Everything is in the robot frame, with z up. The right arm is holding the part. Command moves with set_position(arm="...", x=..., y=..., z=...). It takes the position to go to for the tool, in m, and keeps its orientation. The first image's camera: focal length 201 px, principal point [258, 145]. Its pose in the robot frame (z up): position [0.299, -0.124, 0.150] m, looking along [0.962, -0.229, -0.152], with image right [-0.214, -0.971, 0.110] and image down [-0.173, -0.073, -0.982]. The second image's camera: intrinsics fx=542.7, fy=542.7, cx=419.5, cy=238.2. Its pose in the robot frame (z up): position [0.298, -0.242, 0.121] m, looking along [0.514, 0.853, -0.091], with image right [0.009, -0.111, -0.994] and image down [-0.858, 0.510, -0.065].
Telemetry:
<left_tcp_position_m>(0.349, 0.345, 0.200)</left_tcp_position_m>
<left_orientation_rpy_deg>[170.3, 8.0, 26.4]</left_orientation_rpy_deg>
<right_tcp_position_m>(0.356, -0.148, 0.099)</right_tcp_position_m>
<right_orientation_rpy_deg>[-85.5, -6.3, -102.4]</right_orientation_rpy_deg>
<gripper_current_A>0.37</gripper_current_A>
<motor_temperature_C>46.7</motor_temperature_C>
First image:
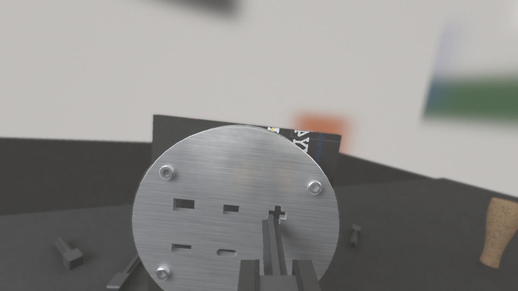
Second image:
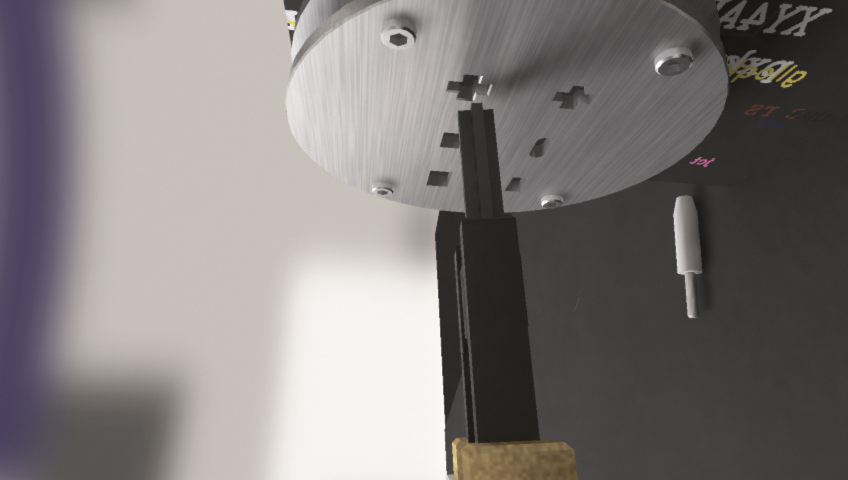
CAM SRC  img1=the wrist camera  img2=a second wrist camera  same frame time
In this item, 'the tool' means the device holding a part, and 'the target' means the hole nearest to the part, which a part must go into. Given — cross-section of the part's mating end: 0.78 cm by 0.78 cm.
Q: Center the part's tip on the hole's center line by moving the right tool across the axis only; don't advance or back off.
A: set_position(arm="right", x=0.355, y=-0.152, z=0.101)

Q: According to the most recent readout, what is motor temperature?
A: 46.7 C
